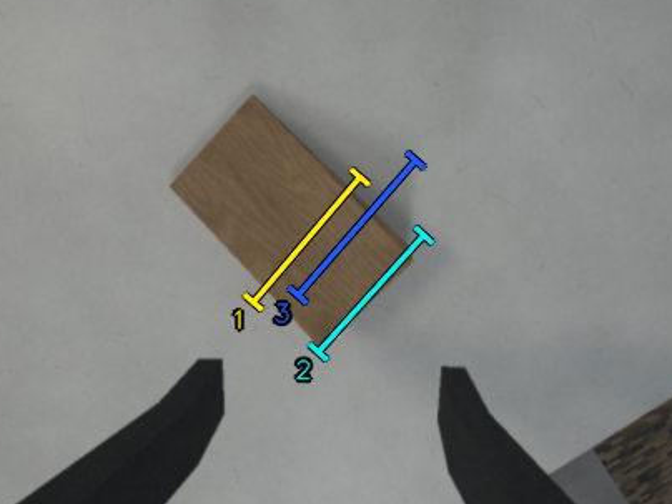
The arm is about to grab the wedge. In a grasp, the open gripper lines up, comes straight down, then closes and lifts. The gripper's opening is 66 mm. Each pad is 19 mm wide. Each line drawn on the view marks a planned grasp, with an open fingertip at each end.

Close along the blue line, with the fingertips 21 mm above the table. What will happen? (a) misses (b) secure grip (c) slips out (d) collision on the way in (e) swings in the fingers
a
